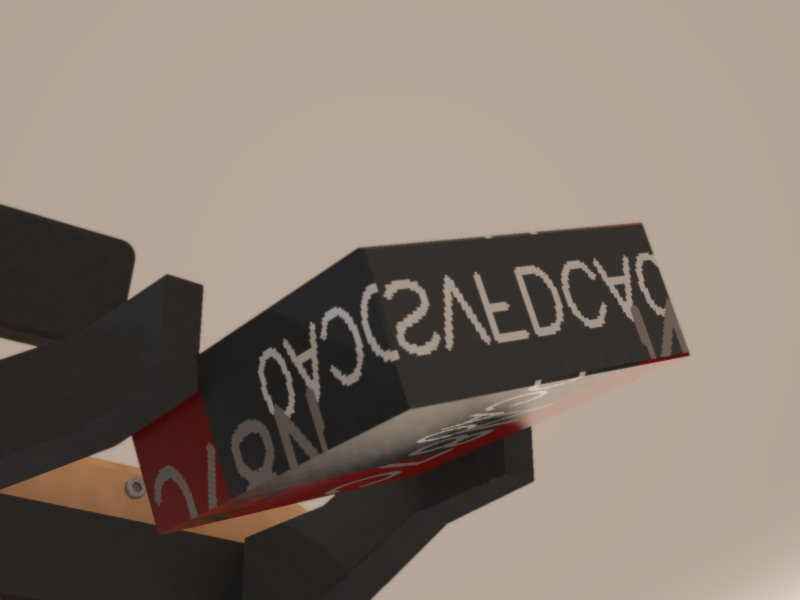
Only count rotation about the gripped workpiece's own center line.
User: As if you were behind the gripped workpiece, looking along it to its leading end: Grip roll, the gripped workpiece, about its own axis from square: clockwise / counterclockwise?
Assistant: Clockwise
